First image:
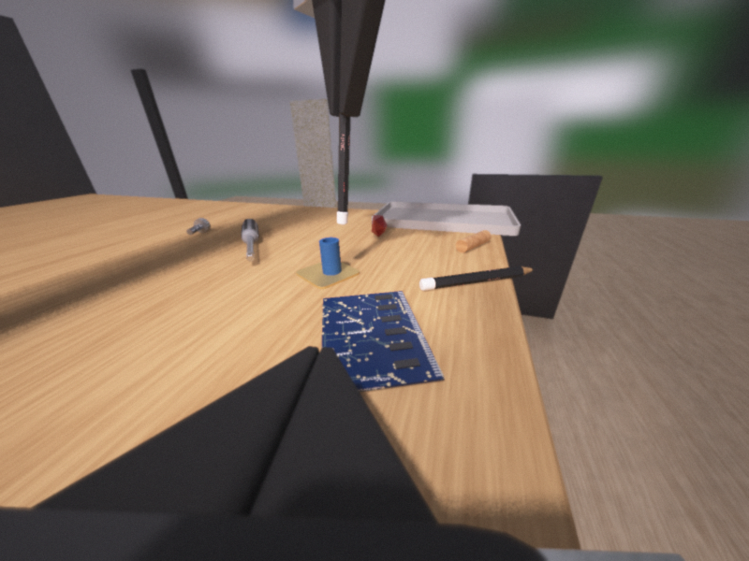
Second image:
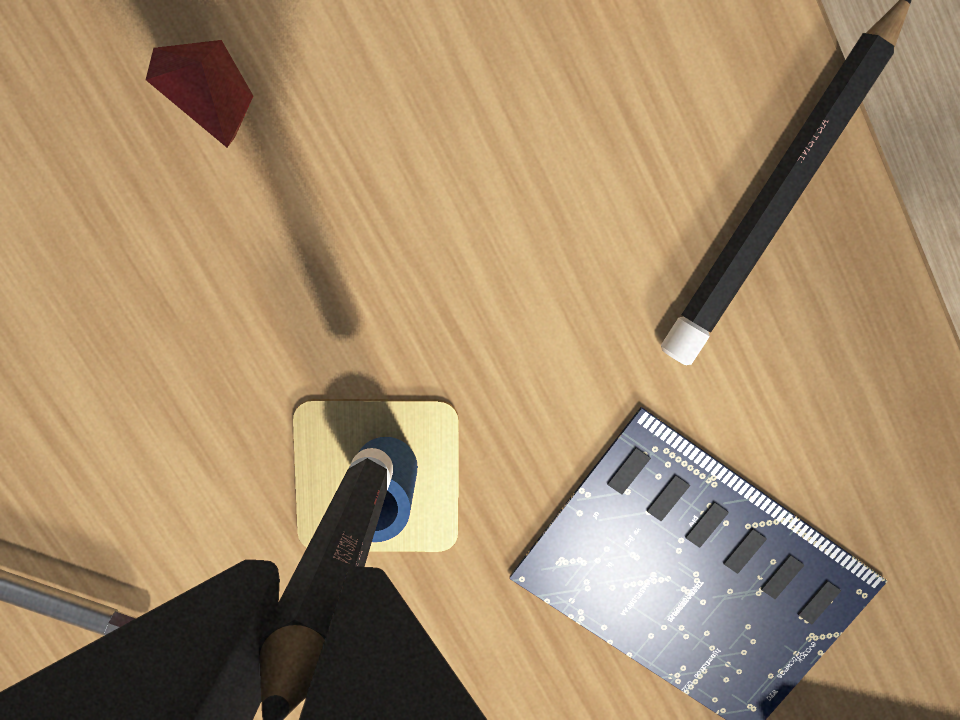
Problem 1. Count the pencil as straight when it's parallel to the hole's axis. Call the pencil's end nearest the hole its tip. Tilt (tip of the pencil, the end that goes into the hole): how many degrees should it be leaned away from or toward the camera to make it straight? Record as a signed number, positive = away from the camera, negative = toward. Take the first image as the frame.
3°
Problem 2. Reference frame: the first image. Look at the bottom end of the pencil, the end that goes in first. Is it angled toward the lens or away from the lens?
toward
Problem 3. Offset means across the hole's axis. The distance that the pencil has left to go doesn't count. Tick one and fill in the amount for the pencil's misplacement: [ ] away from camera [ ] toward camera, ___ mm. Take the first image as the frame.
Away from camera, 8 mm
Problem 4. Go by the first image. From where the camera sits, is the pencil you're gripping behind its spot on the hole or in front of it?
Behind
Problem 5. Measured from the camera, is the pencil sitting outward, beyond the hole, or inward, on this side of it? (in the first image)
Outward
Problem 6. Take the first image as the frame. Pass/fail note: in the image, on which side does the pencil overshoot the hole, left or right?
Right
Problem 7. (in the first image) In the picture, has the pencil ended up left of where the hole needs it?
No
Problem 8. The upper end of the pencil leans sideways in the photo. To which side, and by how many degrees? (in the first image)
Right, 6°
